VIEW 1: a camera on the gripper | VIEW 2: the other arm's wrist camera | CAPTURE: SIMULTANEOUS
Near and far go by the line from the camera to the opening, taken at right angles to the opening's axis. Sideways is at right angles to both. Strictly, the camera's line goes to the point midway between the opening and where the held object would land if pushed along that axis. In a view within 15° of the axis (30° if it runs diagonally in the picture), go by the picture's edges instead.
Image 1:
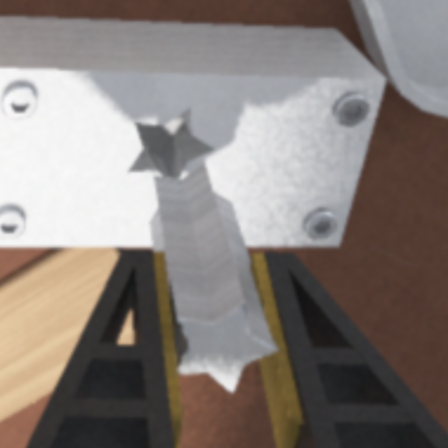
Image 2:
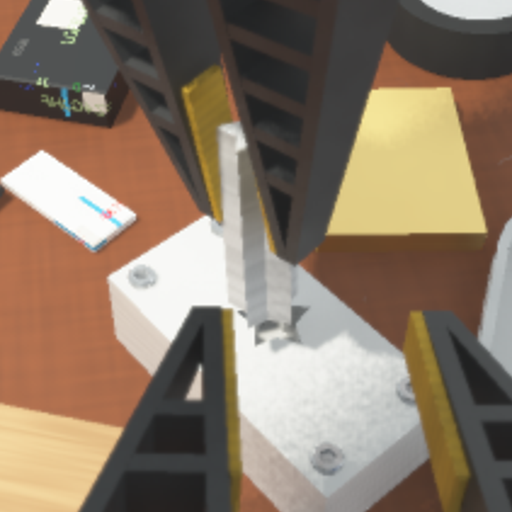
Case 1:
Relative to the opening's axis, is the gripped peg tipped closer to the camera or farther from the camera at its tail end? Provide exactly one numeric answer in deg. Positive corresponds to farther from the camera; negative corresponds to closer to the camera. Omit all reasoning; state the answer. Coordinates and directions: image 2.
10

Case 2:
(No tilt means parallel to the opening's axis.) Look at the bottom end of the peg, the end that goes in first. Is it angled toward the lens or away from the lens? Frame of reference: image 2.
toward

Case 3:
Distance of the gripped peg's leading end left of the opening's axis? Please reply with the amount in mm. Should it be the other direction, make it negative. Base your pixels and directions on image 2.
2.1

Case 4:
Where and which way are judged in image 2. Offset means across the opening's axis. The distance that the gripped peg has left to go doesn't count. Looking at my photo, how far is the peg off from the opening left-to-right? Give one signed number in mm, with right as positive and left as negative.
-2.1 mm

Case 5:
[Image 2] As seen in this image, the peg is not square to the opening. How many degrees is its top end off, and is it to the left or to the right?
4 degrees, to the left

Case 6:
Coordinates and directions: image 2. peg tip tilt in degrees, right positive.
4

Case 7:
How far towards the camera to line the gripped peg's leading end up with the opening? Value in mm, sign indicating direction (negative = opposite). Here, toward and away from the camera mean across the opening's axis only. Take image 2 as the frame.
-4.2

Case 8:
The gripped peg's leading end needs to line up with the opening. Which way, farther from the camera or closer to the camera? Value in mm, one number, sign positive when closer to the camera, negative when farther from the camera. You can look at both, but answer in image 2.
-4.2

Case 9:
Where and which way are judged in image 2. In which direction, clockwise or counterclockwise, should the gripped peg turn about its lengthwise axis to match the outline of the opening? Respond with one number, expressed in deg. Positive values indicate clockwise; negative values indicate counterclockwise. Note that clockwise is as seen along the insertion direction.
3
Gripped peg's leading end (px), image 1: (187, 199)
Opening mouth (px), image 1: (168, 148)
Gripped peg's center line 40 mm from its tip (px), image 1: (217, 334)
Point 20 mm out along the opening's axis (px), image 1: (199, 209)
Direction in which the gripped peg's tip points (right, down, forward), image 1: [0.01, -0.43, 0.90]
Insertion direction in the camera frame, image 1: [-0.15, -0.50, 0.85]
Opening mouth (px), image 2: (274, 319)
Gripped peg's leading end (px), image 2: (264, 307)
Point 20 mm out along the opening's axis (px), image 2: (277, 259)
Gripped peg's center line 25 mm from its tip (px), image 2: (260, 210)
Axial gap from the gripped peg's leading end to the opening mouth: 9.7 mm
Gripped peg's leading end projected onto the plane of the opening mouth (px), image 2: (263, 334)
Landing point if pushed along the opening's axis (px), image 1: (172, 171)
